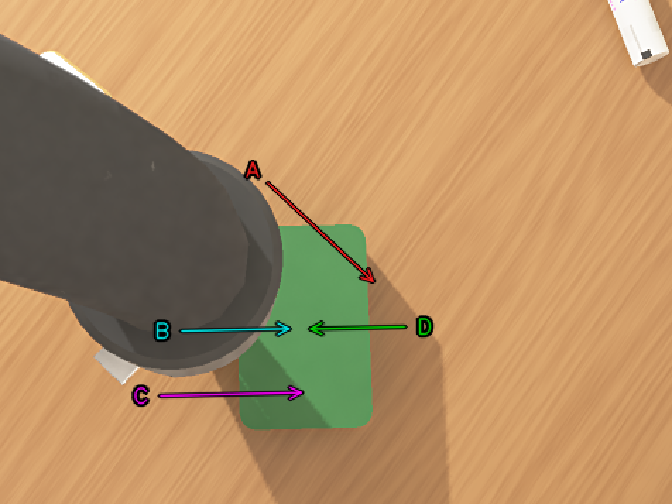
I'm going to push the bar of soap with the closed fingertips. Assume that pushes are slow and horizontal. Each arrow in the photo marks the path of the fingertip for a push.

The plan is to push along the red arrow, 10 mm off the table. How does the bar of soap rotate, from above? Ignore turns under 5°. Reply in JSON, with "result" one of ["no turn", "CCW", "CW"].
{"result": "CW"}
